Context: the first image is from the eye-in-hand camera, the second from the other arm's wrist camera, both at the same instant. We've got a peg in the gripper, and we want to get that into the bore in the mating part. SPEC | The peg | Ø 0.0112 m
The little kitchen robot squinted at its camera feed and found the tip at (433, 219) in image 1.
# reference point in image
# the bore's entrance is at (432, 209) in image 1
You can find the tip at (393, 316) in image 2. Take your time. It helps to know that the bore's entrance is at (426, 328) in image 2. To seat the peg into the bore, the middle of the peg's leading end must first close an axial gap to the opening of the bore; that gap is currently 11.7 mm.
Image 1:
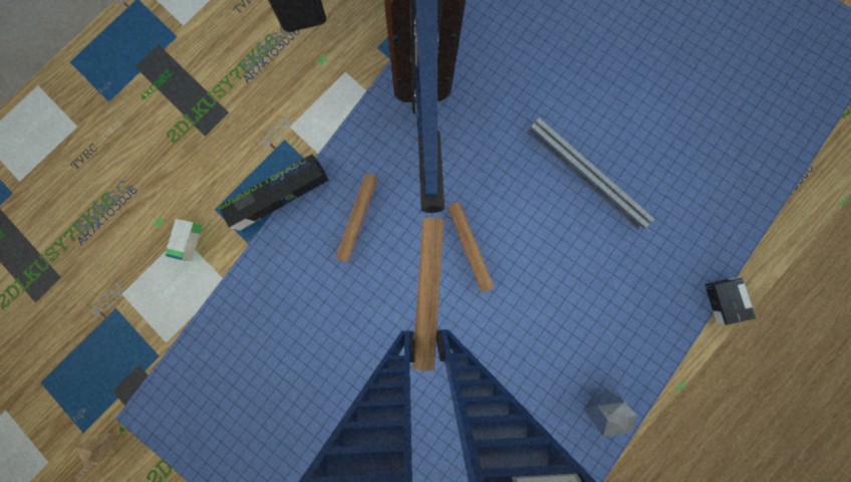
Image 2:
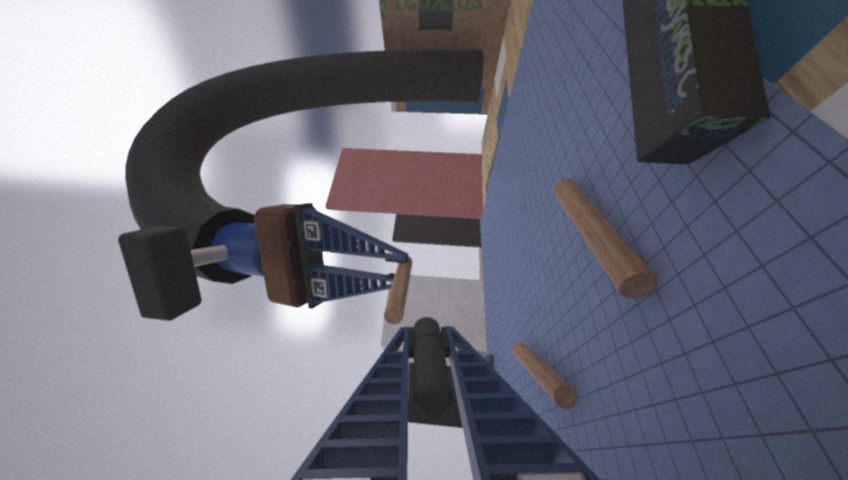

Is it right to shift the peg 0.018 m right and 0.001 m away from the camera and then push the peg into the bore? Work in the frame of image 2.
Not yet. Swing the peg's rear end 5 degrees left and 6 degrees away from the camera, pivoting on its tip. Then make that move, and slide it straight in.
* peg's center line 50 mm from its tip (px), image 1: (426, 315)
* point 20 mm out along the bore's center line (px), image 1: (434, 242)
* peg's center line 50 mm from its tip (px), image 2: (402, 276)
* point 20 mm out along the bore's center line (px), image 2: (424, 311)
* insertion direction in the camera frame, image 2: [0.02, 0.25, -0.97]
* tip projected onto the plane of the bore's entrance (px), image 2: (392, 326)
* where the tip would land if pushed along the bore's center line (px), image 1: (432, 199)
